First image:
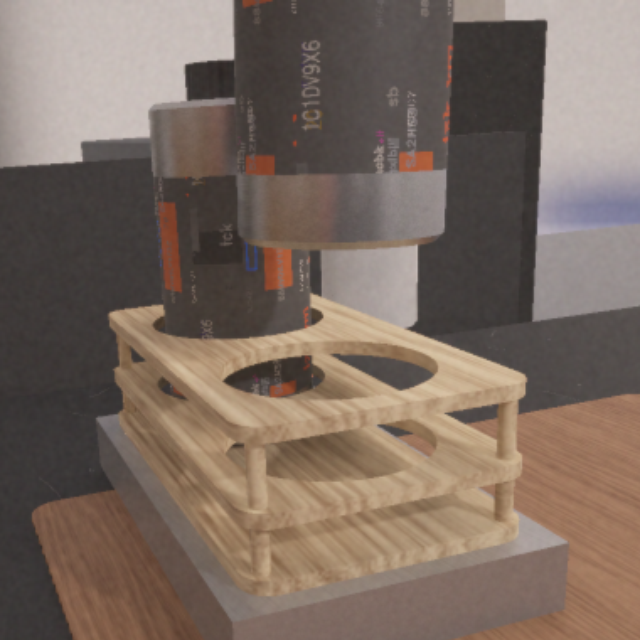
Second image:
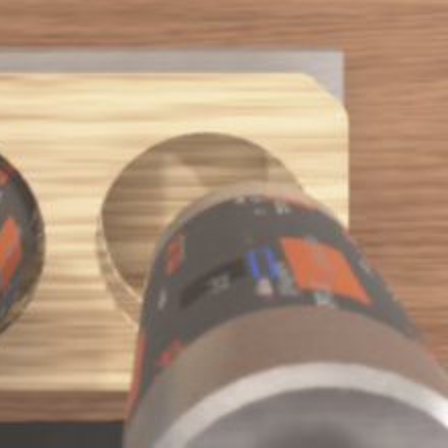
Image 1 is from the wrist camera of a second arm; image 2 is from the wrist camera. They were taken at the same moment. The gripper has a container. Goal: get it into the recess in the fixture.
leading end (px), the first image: (339, 239)
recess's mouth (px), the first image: (326, 367)
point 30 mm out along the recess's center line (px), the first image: (324, 263)
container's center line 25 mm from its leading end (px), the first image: (340, 140)
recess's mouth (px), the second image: (206, 243)
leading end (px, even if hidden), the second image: (256, 291)
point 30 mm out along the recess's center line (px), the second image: (210, 279)
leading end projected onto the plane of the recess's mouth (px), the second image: (244, 244)
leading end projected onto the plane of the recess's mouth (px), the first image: (342, 376)
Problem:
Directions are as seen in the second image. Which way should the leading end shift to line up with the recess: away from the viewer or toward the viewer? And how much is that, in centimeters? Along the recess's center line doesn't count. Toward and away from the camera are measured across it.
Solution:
toward, 0.2 cm
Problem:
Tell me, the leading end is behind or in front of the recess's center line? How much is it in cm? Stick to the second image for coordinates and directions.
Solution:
behind, 0.2 cm
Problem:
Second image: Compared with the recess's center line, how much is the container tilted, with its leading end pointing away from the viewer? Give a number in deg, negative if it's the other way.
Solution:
2
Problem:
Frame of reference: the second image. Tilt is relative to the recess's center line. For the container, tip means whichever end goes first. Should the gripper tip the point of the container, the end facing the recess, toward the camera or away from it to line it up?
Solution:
Toward the camera
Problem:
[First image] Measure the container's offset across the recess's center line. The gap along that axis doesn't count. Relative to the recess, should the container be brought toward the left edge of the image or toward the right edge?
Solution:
It should be brought toward the left edge.
